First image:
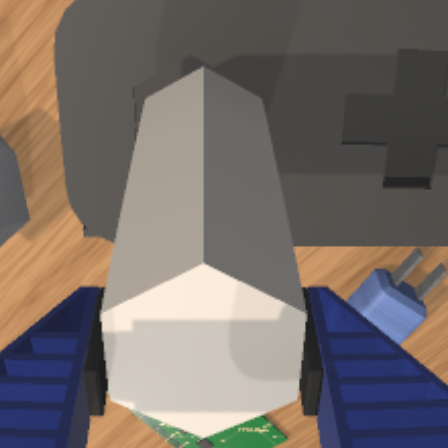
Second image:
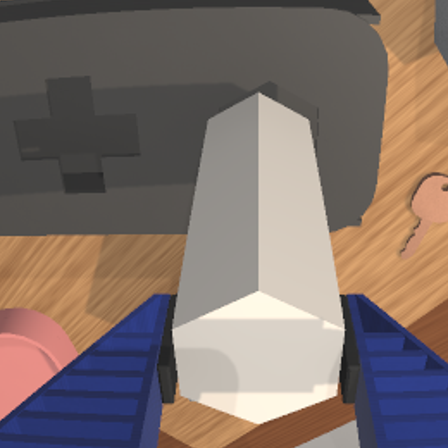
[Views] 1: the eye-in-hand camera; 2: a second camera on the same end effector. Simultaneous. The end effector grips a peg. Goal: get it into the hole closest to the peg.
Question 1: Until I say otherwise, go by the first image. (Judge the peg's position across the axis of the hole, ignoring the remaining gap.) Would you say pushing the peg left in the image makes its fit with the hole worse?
No

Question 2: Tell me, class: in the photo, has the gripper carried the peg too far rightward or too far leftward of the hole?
It has carried it too far rightward.
